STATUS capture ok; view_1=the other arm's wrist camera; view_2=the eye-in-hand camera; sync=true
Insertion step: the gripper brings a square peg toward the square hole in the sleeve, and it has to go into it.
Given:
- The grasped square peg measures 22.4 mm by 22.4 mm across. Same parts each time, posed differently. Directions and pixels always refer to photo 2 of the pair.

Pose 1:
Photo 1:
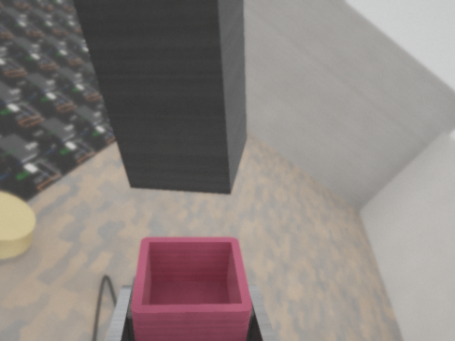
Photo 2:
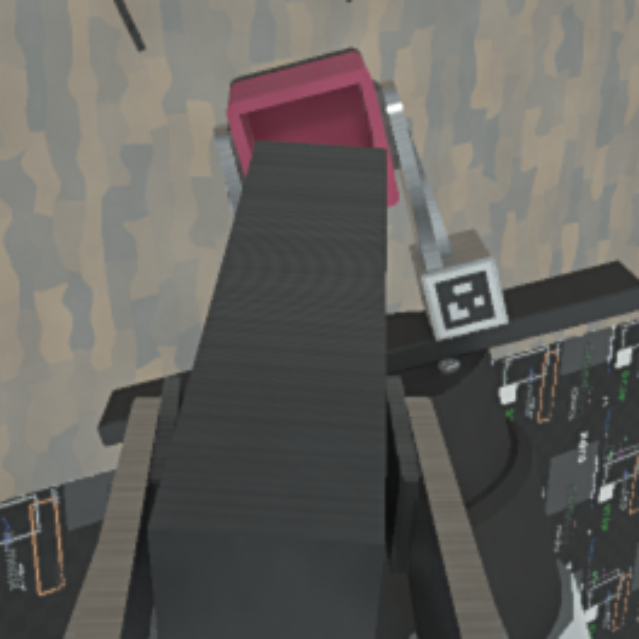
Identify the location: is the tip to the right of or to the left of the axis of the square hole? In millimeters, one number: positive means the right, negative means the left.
-0.6
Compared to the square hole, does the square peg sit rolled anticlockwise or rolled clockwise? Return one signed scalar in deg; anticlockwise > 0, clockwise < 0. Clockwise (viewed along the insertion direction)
-17
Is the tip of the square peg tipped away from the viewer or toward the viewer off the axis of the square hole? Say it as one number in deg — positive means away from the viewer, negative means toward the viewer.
-8
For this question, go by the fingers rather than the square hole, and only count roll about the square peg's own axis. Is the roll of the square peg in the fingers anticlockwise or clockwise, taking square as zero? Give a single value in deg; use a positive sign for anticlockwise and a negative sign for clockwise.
1

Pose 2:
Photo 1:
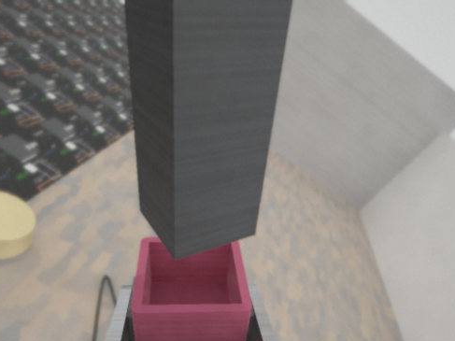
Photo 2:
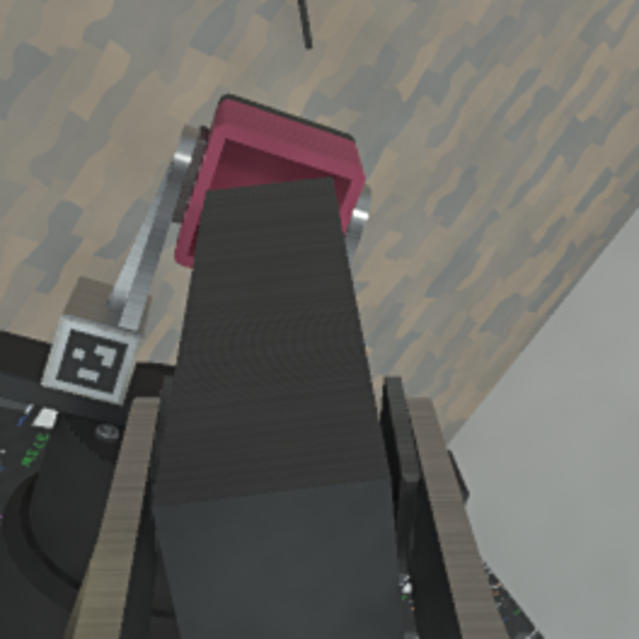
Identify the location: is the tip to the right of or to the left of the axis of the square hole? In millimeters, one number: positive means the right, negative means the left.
1.4
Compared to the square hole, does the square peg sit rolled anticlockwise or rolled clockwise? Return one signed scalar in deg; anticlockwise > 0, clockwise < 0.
26
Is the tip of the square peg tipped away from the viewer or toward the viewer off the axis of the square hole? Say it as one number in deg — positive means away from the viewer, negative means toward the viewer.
0
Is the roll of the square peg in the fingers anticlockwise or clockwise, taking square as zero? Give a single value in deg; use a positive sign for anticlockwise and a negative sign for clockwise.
8

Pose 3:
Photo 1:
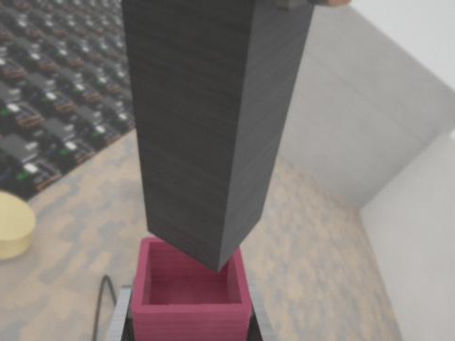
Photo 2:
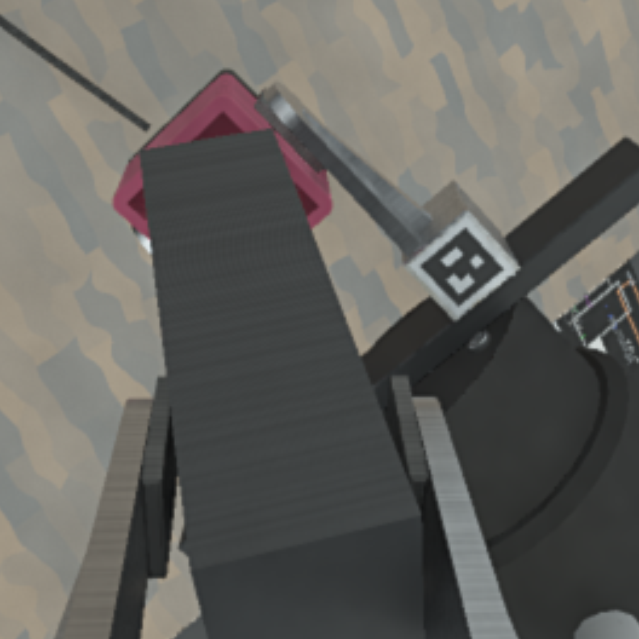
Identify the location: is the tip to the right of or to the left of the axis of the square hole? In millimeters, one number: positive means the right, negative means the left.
-1.6
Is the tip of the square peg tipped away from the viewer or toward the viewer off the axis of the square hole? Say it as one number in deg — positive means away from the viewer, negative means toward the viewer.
-9
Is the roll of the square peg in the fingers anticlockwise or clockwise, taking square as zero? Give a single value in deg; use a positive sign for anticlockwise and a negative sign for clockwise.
7

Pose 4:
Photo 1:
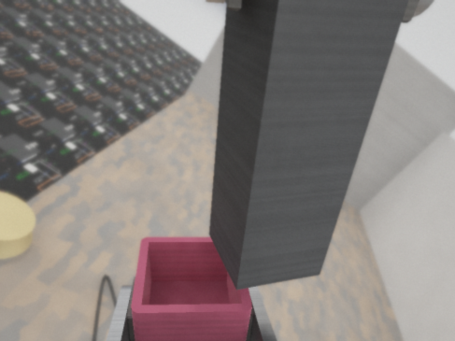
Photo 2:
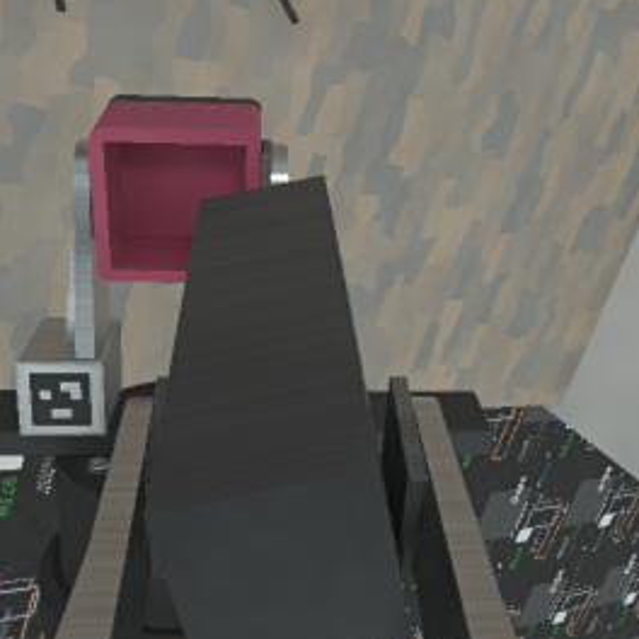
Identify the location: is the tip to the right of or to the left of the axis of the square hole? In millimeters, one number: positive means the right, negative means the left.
18.5
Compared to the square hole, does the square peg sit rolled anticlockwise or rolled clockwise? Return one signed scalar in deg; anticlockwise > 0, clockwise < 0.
13
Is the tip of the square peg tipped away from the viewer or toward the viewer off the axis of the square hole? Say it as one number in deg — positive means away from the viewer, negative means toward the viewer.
1
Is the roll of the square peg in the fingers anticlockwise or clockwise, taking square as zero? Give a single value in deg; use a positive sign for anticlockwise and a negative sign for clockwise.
13

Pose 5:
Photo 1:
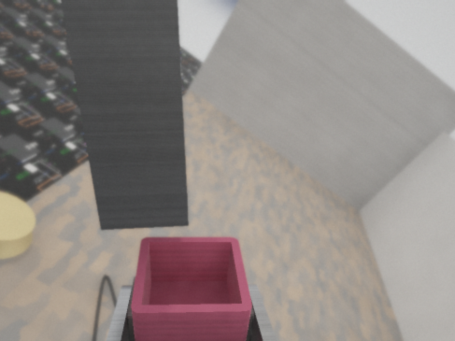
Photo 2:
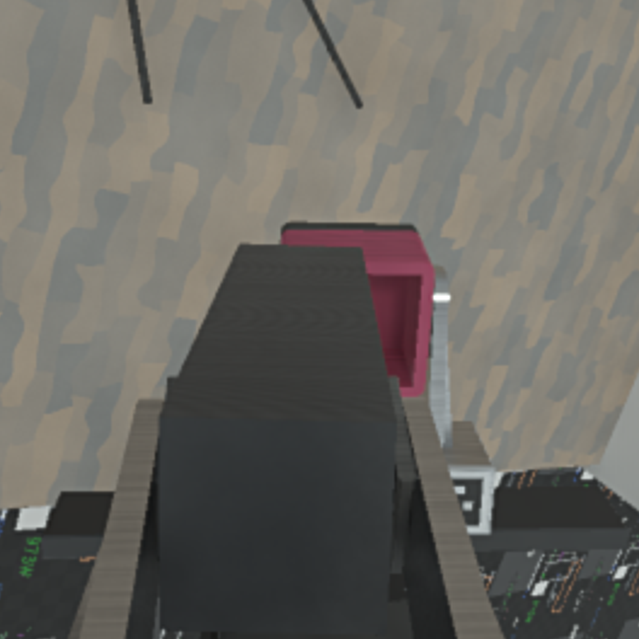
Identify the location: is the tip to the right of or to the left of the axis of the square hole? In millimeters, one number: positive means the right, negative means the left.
-10.1
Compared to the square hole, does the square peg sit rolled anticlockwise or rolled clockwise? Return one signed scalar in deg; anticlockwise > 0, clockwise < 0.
0
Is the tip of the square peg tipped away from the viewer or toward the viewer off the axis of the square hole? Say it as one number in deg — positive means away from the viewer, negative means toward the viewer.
10
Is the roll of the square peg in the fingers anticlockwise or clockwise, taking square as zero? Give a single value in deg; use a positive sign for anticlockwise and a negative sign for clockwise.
0
